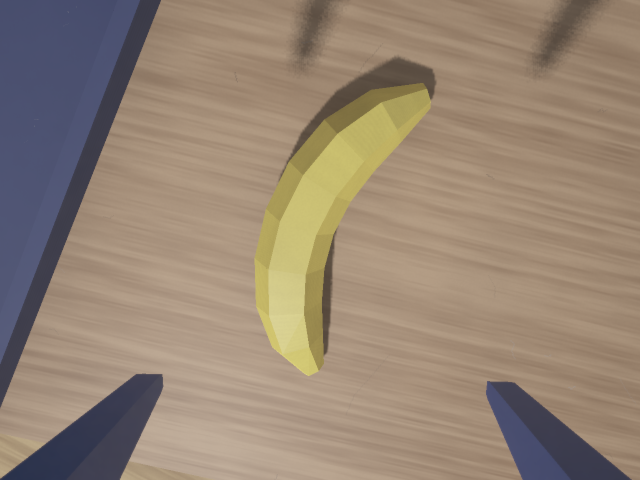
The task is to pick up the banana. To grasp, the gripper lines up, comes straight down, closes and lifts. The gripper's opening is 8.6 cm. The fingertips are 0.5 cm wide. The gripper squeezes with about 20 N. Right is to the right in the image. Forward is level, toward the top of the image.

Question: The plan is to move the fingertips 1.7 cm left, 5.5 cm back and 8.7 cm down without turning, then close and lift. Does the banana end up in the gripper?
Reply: No

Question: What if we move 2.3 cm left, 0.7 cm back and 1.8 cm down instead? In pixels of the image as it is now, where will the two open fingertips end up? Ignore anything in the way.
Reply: [108, 370] and [388, 376]

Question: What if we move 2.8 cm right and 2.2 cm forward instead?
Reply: [265, 303] and [605, 310]
